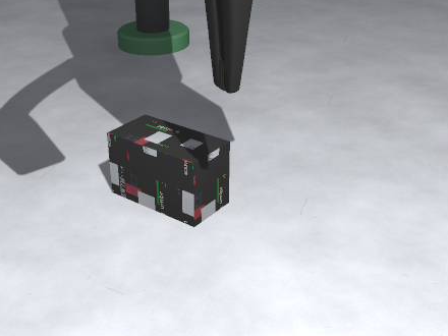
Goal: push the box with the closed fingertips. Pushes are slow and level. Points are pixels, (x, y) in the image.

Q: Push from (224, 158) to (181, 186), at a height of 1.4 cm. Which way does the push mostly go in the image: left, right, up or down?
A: left

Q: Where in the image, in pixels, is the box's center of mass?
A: (168, 168)

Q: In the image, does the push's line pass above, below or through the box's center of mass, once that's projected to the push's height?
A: Below it

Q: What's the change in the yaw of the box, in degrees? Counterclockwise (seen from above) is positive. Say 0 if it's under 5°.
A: -28
